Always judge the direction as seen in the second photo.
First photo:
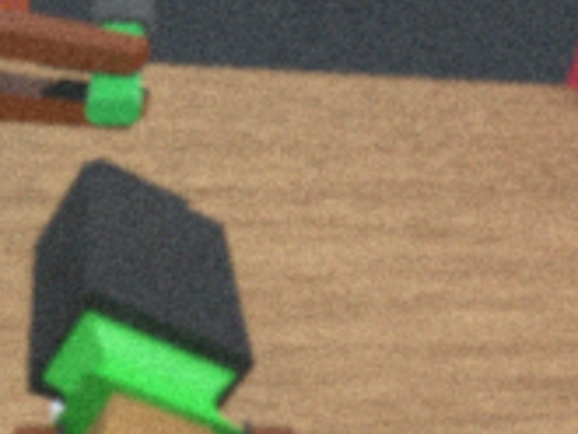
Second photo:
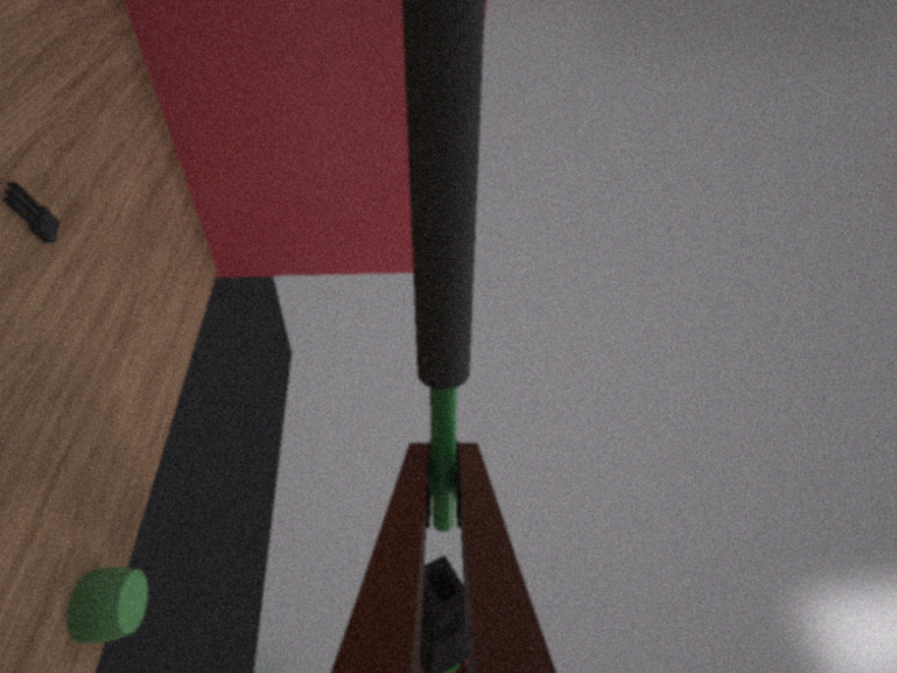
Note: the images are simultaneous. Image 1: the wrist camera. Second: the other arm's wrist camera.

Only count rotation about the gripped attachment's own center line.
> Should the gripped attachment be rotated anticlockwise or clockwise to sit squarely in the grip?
clockwise
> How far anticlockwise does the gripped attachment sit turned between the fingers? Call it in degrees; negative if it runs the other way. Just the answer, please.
30.1
